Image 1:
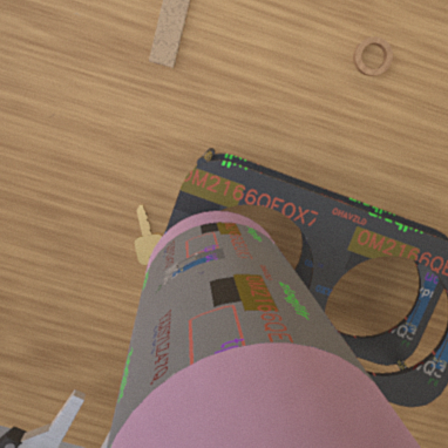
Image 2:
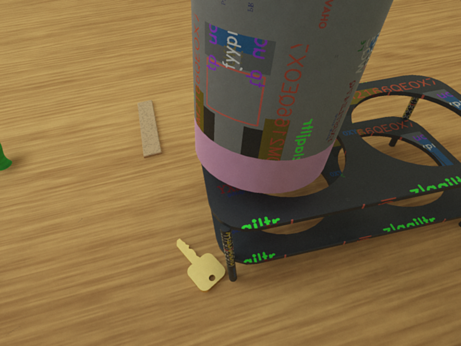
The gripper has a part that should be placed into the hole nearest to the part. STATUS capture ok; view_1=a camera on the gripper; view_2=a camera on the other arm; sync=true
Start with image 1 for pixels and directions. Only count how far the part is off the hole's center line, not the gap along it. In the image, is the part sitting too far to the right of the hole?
No
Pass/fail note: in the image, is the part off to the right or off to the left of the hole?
Off to the left
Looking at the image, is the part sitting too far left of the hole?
Yes
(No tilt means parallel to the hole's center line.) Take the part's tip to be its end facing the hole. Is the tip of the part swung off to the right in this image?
No.
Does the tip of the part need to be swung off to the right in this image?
Yes.
